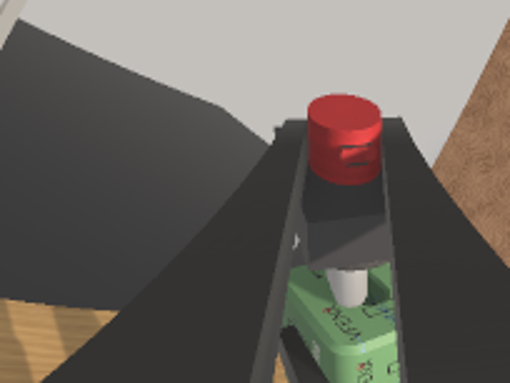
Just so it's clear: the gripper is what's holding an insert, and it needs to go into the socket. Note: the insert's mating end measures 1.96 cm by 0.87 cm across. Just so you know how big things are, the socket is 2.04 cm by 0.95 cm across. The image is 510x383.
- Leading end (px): (345, 288)
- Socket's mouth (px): (359, 283)
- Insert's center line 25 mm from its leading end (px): (344, 217)
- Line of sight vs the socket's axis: 51°
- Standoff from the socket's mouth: 1.0 mm
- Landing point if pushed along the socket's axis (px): (345, 291)
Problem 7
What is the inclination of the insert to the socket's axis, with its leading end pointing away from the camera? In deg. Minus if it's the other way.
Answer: 0
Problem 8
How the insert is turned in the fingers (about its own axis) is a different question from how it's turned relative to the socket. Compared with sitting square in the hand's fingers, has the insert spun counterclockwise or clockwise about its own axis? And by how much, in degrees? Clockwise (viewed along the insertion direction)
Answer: 15° counterclockwise
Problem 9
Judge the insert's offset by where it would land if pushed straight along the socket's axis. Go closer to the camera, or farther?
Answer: Farther.
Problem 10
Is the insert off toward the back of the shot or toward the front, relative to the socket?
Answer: Toward the front
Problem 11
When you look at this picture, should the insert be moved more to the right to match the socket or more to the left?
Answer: right
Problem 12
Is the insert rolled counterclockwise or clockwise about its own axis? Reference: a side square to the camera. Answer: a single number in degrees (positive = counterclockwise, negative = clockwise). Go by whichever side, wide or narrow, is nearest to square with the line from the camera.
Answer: 13
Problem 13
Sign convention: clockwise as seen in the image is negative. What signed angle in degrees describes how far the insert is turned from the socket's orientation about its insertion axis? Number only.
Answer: -15
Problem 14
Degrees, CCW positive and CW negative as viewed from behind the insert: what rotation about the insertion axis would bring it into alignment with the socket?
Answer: 15°
